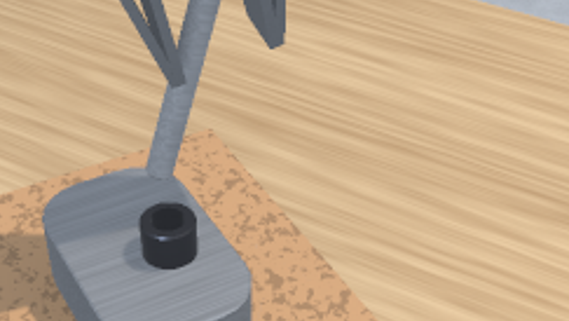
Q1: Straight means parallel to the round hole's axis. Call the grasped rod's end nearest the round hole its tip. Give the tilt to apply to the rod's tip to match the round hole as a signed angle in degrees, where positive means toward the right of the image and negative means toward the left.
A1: +16.6°
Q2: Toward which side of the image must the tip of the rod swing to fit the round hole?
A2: Right
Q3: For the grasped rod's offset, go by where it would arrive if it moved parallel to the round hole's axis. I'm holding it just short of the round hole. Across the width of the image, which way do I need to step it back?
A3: To the right.
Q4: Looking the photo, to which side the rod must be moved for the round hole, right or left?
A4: Right
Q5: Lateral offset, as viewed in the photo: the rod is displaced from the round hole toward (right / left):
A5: Left
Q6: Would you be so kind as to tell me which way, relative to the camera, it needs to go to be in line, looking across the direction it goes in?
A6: Toward the camera
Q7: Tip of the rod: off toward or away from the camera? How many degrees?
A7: Toward, 5.9°
